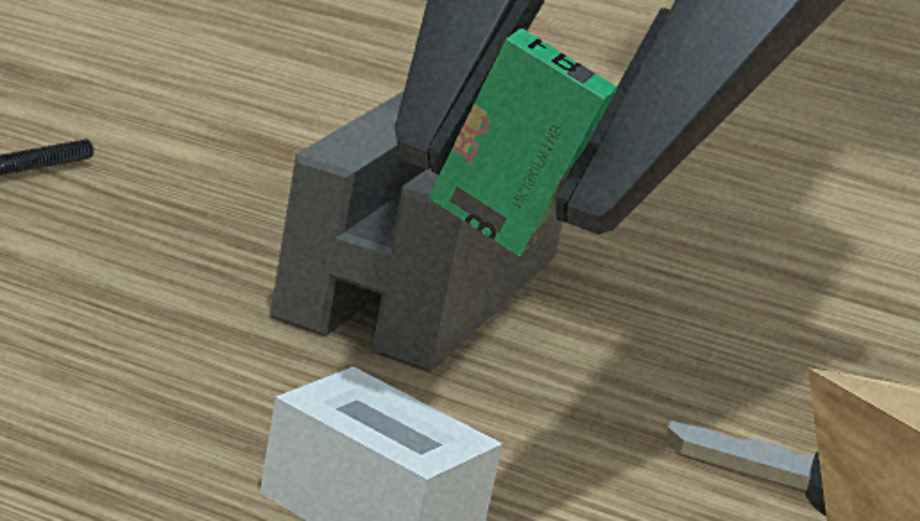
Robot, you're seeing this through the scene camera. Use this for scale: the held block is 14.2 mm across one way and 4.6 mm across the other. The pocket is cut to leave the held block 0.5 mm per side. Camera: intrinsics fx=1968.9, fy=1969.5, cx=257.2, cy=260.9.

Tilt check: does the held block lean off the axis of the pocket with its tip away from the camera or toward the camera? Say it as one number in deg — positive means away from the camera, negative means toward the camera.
12
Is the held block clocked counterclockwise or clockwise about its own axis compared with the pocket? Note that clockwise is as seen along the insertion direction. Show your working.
Across its tip, its midline runs from (435, 192) to (526, 250)
Matched to the pocket, that would run from (442, 188) to (519, 254)
So it's rolled about 14° counterclockwise
Answer: counterclockwise
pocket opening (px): (388, 420)
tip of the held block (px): (480, 221)
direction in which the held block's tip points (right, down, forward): [-0.33, 0.75, 0.57]
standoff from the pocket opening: 30.6 mm
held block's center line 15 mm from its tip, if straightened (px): (502, 112)
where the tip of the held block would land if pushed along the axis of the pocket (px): (438, 428)
